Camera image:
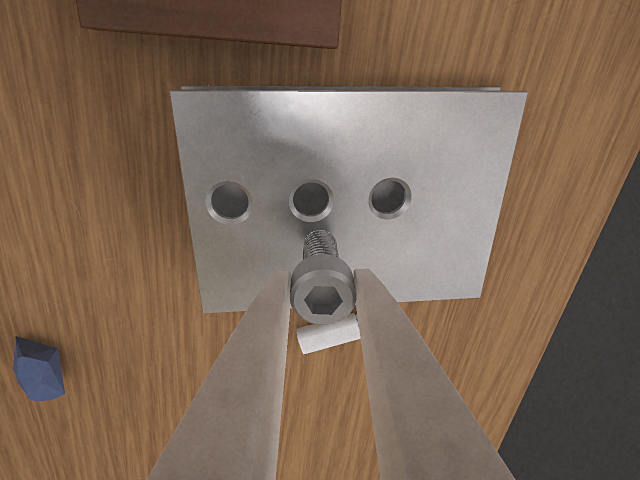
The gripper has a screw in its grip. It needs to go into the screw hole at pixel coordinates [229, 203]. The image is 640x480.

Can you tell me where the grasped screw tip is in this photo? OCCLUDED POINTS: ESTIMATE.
(320, 244)

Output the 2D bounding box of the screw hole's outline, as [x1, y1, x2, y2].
[210, 185, 248, 220]

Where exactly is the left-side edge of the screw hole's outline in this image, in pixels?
(210, 203)

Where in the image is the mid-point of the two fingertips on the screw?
(322, 278)

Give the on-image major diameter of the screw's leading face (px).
30 px

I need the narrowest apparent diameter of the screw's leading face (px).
27 px

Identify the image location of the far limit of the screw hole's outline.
(230, 220)

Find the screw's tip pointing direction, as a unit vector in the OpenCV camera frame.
[-0.03, -0.44, 0.90]

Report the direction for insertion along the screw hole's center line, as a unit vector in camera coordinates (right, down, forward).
[-0.11, -0.43, 0.89]

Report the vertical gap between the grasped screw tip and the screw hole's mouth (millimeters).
5.6 mm

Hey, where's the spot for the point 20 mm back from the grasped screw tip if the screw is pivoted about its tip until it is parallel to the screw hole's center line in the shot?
(325, 264)

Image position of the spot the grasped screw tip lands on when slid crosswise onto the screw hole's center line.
(228, 207)

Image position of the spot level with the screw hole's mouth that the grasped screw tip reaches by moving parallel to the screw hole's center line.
(318, 239)

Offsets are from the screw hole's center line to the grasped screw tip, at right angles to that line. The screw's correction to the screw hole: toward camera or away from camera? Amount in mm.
Toward camera, 18.7 mm.

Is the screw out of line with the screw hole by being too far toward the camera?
No

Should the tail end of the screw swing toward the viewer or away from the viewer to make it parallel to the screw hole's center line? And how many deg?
Toward, 0.7 deg

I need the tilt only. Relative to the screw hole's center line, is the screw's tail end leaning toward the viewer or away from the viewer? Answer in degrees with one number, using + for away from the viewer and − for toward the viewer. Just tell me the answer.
0.7

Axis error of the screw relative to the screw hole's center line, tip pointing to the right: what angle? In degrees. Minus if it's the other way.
4.8

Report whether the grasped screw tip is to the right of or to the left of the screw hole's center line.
Right
